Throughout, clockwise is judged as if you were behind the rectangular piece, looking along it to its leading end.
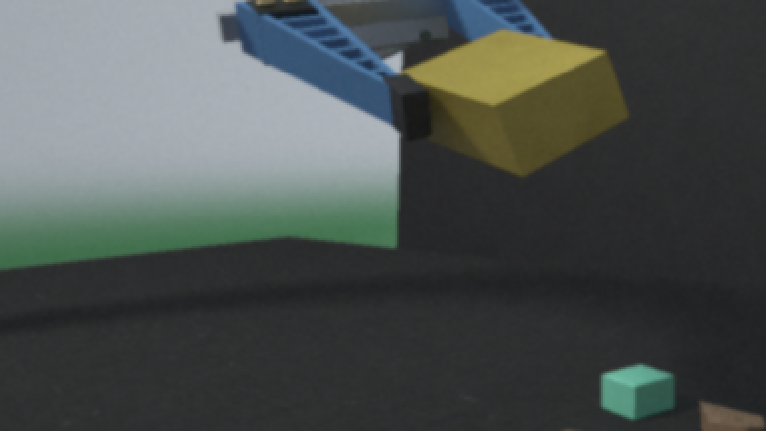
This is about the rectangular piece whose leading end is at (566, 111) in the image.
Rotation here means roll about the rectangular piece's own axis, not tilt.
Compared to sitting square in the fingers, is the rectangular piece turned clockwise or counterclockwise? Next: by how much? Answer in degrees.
clockwise, 14 degrees
